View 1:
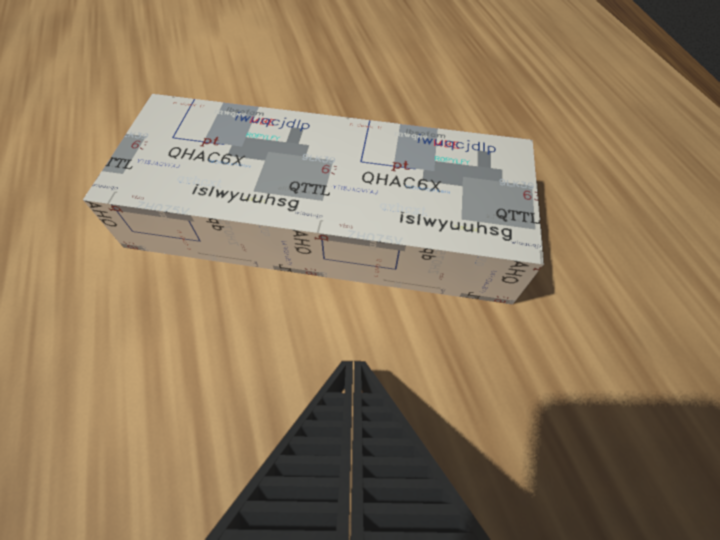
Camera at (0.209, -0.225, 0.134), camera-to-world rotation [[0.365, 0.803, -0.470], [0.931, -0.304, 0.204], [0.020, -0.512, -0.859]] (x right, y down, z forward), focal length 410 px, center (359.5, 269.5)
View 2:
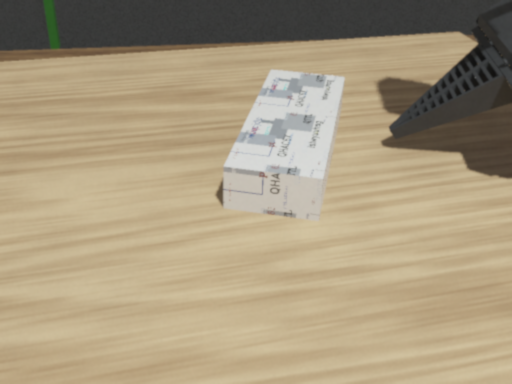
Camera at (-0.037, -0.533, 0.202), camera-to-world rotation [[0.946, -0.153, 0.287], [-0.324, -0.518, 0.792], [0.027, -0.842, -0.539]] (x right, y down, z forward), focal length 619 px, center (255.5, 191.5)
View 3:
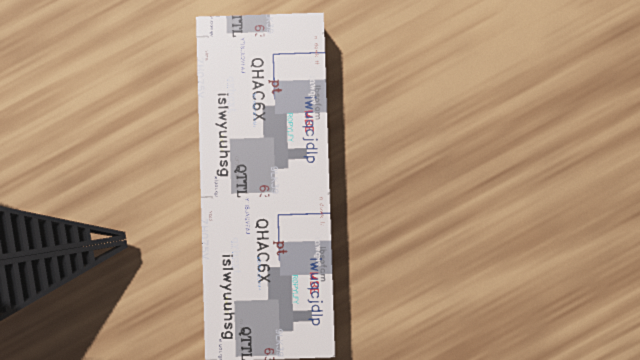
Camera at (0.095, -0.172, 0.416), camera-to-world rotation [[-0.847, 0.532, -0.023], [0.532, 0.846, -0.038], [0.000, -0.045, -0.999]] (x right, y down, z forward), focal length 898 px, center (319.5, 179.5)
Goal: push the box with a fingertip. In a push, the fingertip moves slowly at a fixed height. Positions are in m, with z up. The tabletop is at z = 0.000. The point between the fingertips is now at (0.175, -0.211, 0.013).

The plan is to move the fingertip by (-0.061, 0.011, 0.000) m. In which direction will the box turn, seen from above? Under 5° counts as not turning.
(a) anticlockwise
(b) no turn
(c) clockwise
b

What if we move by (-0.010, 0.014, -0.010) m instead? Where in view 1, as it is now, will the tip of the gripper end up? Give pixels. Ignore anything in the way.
(379, 338)

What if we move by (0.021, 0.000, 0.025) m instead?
(388, 426)

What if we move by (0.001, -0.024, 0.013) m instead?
(267, 394)
